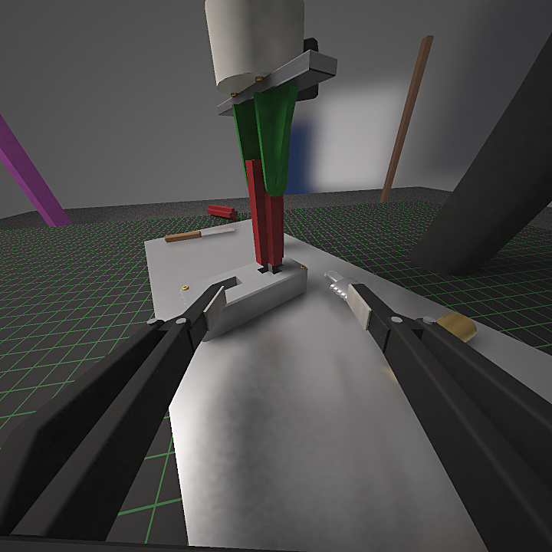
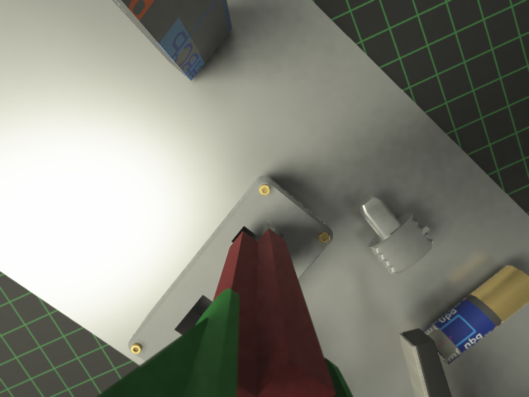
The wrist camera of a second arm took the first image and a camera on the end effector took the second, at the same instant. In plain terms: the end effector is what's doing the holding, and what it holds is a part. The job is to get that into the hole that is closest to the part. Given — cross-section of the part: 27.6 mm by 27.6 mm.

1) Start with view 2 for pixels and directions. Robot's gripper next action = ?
It's lined up and straight, so push it straight in.
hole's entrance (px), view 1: (270, 267)
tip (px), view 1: (270, 259)
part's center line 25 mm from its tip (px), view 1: (268, 236)
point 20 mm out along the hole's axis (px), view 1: (269, 250)
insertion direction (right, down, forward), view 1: [0.03, 0.84, 0.55]
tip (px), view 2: (259, 256)
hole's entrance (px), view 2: (258, 249)
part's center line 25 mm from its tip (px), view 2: (259, 278)
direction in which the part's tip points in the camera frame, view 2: [-0.04, -0.16, 0.99]
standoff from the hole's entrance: 9.3 mm
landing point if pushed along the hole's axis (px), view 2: (258, 249)
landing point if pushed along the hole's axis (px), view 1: (270, 267)
